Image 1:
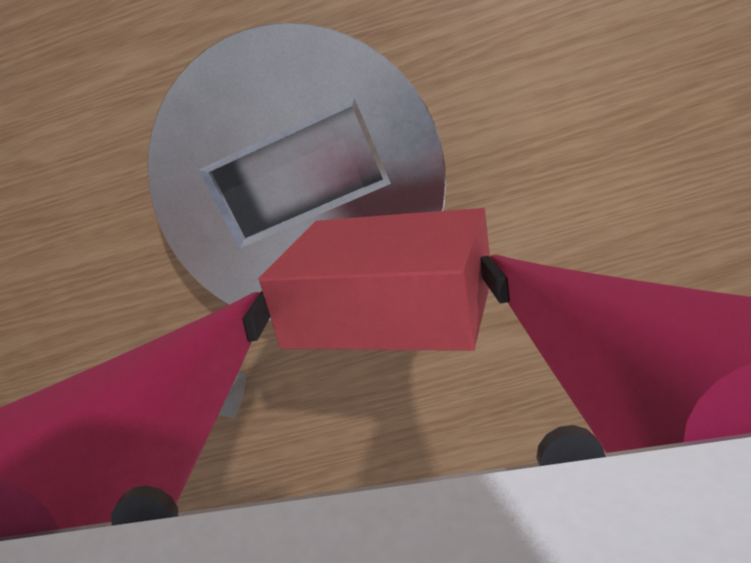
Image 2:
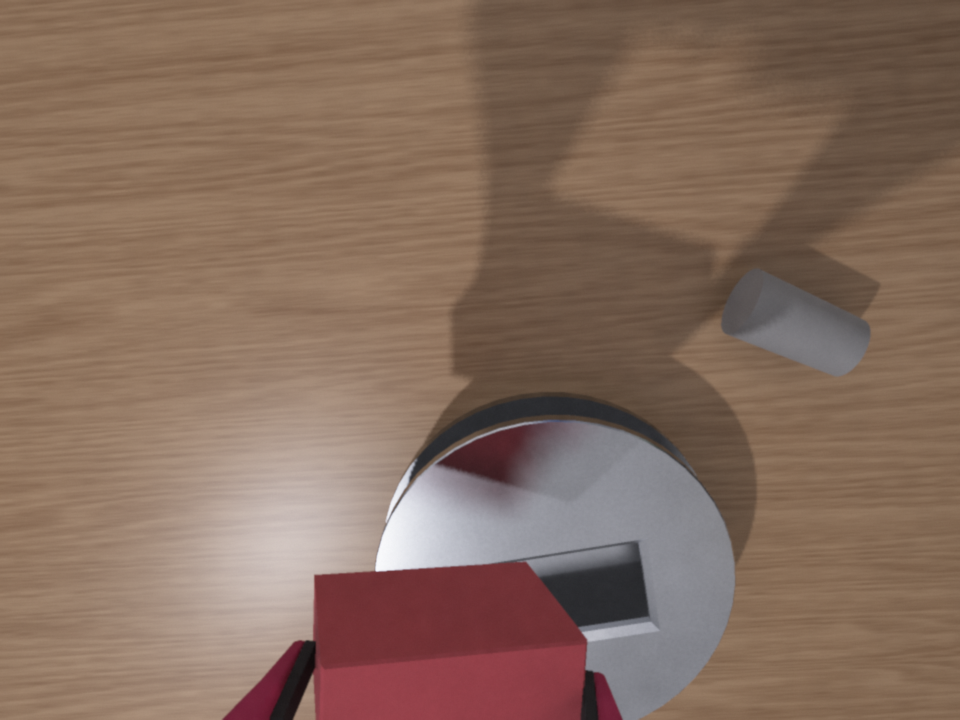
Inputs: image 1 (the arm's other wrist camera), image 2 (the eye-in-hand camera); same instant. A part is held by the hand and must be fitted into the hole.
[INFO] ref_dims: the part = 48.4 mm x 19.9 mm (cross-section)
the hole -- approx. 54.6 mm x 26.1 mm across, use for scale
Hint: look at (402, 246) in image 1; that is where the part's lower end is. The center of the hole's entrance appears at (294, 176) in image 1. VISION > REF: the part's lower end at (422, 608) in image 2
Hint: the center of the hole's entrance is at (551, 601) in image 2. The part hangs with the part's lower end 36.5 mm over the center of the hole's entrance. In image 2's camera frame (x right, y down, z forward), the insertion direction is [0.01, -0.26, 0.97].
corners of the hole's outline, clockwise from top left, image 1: (206, 172), (351, 106), (383, 180), (241, 241)
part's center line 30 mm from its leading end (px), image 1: (371, 299)
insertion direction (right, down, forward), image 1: [0.06, -0.31, 0.95]
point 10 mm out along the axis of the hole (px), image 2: (554, 623)
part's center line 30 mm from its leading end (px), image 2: (450, 683)
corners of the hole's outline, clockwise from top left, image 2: (448, 576), (641, 546), (652, 626), (466, 654)
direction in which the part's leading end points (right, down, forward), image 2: [-0.26, -0.13, 0.96]
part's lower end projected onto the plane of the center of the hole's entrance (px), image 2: (434, 529)
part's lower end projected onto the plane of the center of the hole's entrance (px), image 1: (403, 219)
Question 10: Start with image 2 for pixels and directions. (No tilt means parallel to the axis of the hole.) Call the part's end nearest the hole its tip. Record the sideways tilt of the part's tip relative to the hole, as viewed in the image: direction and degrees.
Left, 16°
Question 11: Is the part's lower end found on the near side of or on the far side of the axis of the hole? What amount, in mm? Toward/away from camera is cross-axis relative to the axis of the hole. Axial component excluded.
near side, 23.0 mm
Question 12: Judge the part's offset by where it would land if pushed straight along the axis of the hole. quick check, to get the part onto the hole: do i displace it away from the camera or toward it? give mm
away from the camera, 23.0 mm
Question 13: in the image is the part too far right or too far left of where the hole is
too far left
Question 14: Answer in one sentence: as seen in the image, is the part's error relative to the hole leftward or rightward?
Its error is leftward.
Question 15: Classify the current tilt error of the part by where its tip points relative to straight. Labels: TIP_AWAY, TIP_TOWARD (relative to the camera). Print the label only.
TIP_AWAY
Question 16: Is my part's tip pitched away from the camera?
Yes.
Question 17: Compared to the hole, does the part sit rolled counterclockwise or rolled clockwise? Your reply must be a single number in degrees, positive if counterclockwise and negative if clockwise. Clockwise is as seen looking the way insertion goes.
-14
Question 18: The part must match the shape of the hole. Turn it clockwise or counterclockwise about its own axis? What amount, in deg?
counterclockwise, 14°
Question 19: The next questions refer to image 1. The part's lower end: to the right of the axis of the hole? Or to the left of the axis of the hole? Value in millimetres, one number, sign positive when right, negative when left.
+37.3
